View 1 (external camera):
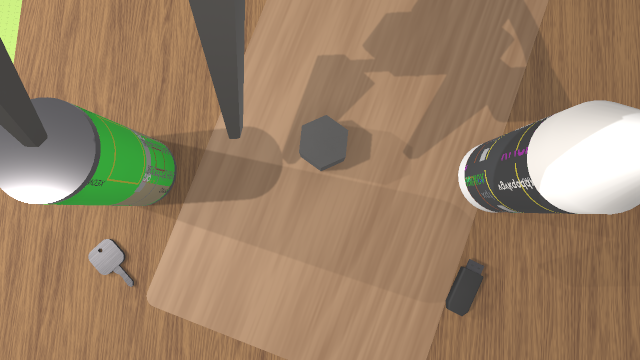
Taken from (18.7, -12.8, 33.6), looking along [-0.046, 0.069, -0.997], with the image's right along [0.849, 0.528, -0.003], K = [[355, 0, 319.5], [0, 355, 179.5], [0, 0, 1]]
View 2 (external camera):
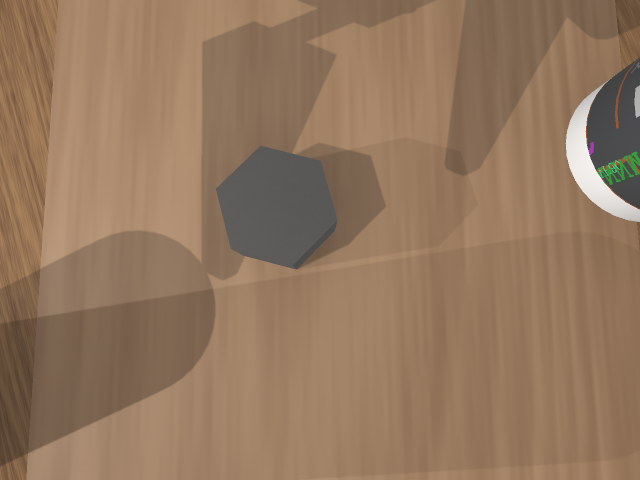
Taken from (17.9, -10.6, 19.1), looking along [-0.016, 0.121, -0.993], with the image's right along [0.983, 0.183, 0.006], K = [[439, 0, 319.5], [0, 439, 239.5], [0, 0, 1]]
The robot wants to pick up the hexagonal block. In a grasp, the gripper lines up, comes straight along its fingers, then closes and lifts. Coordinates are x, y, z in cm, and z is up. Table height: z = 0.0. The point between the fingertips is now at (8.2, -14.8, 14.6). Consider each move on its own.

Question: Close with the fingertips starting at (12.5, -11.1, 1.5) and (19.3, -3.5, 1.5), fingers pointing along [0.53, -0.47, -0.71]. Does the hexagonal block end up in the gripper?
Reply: Yes

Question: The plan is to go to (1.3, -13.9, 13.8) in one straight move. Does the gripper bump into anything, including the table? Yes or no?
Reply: No

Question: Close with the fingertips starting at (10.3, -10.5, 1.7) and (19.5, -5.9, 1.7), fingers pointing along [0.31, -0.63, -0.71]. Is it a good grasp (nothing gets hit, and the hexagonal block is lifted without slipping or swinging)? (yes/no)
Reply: yes

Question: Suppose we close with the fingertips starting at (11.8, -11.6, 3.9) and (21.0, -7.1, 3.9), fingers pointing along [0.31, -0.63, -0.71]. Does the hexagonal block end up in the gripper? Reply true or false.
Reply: false

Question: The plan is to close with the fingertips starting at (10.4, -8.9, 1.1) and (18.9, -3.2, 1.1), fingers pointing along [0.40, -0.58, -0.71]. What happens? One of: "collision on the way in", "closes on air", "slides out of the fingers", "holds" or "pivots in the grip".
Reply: slides out of the fingers

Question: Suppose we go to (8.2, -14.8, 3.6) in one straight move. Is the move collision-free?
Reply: No.

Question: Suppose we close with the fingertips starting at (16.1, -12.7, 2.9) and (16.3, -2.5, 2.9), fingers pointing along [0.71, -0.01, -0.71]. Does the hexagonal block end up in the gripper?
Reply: Yes.

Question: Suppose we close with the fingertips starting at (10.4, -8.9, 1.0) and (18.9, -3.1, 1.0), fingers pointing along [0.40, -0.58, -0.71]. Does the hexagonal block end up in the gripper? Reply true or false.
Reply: false

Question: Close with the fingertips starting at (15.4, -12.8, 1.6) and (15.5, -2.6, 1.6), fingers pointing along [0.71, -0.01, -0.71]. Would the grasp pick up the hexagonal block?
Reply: Yes.

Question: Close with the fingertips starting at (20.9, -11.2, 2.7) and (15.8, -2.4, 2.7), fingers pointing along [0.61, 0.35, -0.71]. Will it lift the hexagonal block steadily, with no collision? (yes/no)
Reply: no

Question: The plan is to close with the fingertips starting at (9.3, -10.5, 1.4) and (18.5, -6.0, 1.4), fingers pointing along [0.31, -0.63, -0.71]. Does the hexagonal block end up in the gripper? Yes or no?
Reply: Yes

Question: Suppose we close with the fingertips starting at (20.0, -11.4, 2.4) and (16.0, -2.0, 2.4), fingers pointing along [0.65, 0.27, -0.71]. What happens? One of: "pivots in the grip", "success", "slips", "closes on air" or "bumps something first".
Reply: slips

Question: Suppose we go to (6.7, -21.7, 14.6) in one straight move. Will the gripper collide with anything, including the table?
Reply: No

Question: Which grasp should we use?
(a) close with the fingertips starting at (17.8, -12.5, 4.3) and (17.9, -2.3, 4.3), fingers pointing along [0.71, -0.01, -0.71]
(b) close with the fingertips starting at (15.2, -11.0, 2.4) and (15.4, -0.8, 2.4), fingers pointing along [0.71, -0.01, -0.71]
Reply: (b)
